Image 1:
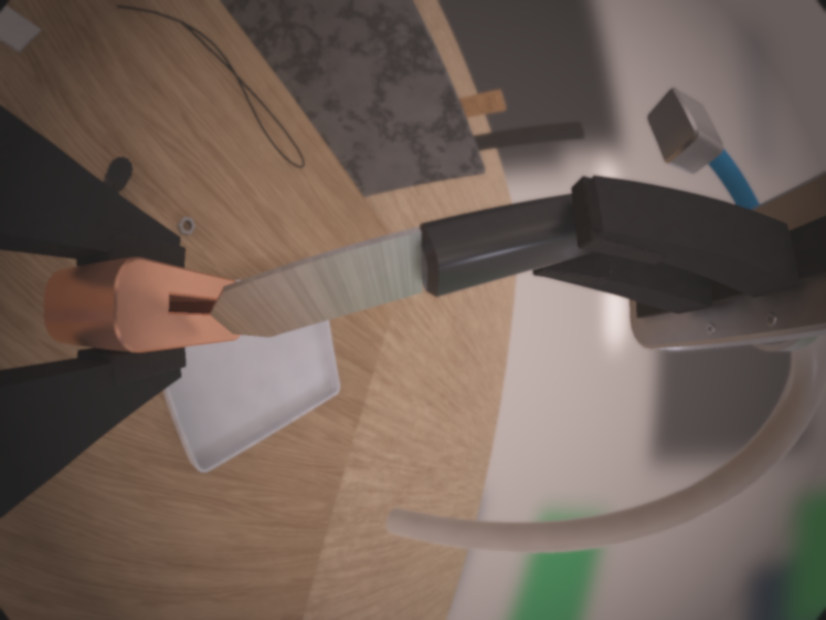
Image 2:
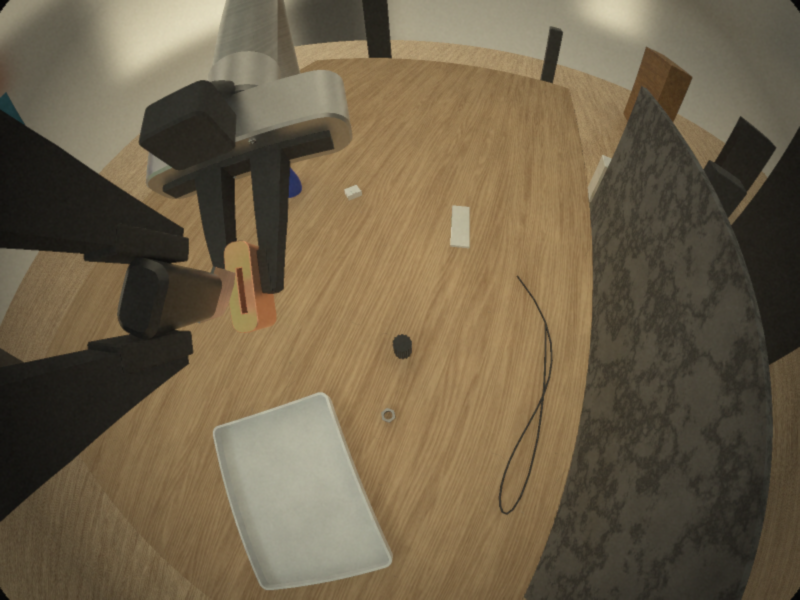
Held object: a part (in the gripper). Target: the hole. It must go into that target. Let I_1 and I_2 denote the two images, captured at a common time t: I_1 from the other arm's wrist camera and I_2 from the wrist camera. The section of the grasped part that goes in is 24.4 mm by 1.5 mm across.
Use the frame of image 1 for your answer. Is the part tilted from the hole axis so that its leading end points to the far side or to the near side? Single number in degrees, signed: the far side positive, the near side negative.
-3

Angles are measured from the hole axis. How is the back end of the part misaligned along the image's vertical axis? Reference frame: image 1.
Tilted up

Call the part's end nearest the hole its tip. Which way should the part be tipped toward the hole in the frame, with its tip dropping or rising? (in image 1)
rising

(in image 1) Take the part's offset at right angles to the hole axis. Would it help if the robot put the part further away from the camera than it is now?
No

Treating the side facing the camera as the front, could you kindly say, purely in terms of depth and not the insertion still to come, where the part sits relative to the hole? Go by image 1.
Behind it

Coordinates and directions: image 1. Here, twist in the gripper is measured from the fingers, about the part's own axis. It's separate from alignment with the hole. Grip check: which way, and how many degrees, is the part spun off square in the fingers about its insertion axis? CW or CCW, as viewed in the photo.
CW 20°

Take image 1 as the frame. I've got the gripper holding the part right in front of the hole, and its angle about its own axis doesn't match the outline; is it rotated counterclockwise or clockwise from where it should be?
It's rotated 26° clockwise from where it should be.

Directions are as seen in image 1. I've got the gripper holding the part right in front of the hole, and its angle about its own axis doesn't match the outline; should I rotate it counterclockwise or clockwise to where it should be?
Rotate it 26° counterclockwise.
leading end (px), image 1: [221, 323]
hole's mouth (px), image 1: [202, 305]
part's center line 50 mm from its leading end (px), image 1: [415, 265]
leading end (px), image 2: [230, 293]
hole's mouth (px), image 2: [241, 290]
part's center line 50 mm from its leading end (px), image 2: [206, 294]
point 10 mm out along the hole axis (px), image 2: [233, 290]
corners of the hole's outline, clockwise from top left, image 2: [235, 268], [241, 267], [247, 312], [241, 313]
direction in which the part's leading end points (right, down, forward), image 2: [-0.33, -0.03, 0.94]
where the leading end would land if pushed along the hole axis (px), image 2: [235, 293]
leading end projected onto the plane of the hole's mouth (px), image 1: [205, 323]

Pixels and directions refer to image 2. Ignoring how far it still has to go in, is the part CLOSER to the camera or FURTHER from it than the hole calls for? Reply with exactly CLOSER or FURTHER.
FURTHER
